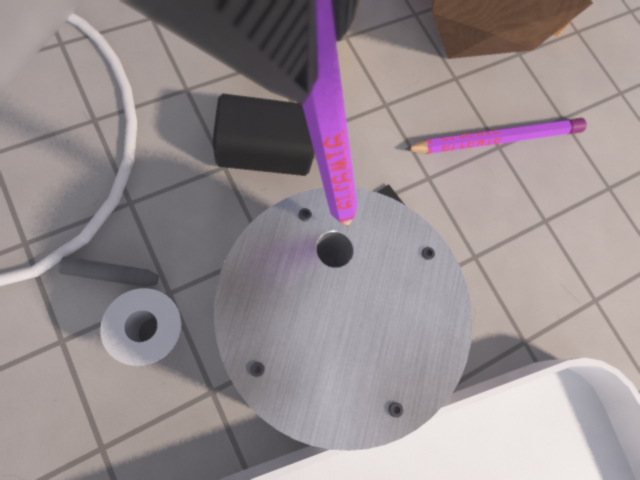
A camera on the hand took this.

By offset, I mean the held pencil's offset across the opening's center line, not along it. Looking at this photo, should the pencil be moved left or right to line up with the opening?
It should be moved left.
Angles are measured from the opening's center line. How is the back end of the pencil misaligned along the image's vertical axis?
Tilted up
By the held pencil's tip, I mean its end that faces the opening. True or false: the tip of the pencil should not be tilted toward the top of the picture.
False
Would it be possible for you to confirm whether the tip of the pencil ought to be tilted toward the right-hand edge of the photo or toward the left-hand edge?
It ought to be tilted toward the left-hand edge.
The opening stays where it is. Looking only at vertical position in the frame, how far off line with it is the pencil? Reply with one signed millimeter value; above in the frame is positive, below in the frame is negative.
+5.7 mm
